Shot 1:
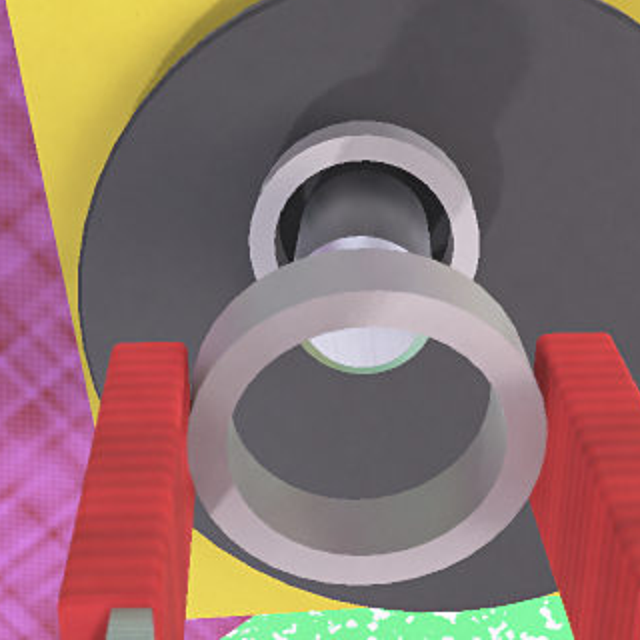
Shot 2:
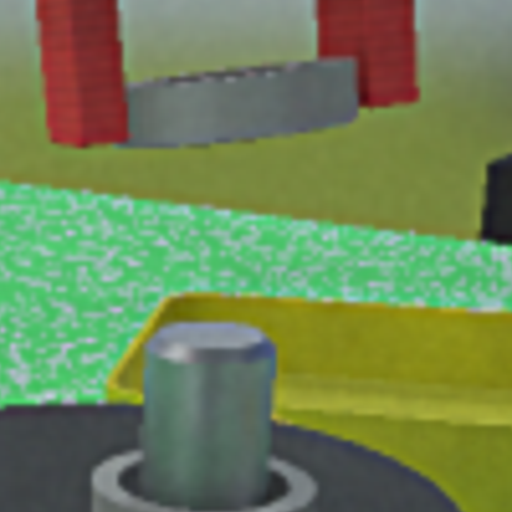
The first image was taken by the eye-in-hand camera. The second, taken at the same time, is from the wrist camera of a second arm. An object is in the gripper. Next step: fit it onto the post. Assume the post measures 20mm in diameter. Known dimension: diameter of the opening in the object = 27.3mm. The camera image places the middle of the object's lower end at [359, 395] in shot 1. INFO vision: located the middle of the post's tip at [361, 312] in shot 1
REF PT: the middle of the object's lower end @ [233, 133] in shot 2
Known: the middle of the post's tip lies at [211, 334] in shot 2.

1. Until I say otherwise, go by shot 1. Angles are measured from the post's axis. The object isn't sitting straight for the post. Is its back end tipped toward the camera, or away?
Away

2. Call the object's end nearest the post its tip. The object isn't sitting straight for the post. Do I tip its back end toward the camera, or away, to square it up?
Toward

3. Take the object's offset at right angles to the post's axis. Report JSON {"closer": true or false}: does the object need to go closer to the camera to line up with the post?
{"closer": false}

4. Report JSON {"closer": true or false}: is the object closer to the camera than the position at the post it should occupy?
{"closer": true}

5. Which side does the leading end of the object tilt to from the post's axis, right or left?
Left
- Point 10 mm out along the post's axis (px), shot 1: [360, 346]
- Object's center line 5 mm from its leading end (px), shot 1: [363, 425]
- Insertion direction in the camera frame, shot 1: [0.08, -0.29, 0.95]
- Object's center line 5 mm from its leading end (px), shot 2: [231, 98]
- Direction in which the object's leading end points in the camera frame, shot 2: [0.12, 0.96, 0.25]
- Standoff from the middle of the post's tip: 31.6 mm
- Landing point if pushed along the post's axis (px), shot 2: [220, 343]
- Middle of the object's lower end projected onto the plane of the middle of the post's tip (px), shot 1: [363, 276]
